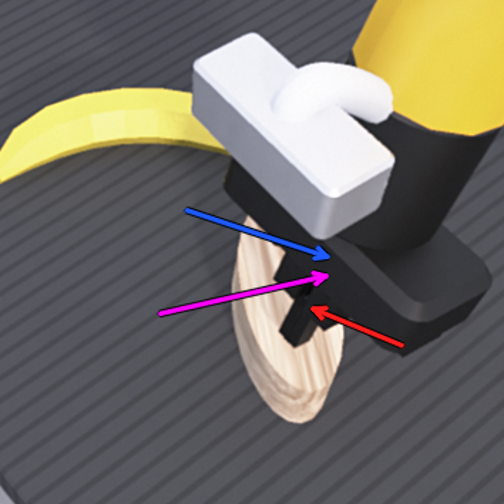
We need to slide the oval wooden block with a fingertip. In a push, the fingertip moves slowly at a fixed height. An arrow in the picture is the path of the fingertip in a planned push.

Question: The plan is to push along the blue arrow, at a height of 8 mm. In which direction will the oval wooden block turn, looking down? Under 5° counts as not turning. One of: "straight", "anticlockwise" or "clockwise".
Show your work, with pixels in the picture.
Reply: The push goes from (187, 210) to (327, 256).
In the picture, it goes mostly right.
The center of mass is at (284, 308). Projected to the push's height, it's at (282, 316).
The push's line passes above the center of mass.
Pushing right, above the center of mass, turns it clockwise.
Answer: clockwise
